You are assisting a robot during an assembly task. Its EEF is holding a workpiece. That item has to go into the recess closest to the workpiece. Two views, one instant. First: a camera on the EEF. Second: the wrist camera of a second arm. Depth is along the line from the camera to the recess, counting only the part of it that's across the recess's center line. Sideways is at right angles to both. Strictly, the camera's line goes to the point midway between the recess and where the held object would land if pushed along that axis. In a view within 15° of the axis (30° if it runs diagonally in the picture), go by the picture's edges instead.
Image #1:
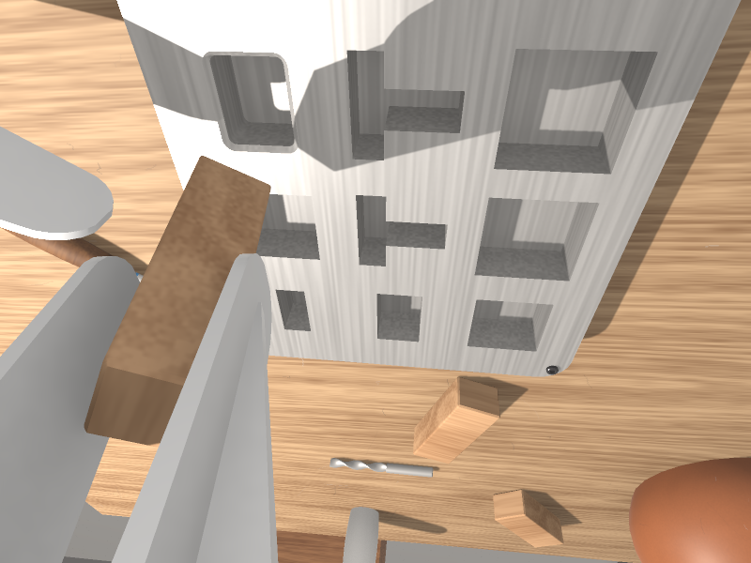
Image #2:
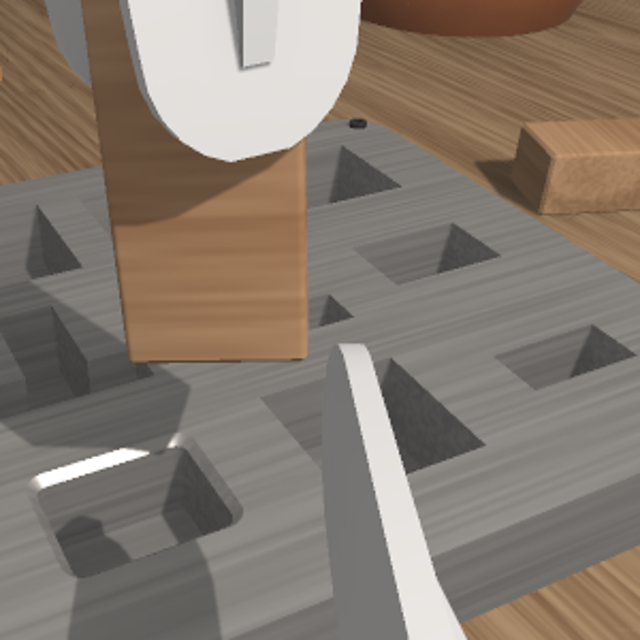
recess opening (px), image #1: [252, 105]
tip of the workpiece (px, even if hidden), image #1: [223, 203]
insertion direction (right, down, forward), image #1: [0.11, -0.69, 0.71]
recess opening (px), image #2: [133, 499]
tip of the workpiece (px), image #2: [222, 333]
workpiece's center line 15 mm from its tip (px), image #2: [213, 207]
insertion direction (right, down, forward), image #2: [0.00, 0.78, 0.63]
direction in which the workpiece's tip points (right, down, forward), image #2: [0.07, 0.85, 0.52]
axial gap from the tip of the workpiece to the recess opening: 23 mm
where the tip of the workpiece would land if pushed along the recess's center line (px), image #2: [221, 481]
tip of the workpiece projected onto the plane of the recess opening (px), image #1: [254, 150]

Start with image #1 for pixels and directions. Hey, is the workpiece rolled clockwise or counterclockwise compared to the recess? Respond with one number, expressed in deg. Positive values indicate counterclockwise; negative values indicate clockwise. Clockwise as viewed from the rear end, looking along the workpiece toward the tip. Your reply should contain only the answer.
-31

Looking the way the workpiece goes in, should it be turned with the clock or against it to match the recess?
Against it

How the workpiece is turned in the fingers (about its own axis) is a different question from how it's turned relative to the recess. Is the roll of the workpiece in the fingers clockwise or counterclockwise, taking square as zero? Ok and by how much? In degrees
clockwise, 31°

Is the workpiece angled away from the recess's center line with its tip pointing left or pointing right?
left

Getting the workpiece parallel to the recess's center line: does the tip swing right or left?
right

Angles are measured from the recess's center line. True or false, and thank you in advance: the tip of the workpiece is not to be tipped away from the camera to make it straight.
True

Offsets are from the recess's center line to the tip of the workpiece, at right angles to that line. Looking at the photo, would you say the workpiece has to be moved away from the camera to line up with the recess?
No

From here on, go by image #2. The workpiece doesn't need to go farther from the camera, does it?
No, it doesn't.

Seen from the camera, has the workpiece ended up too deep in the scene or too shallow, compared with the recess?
Too deep
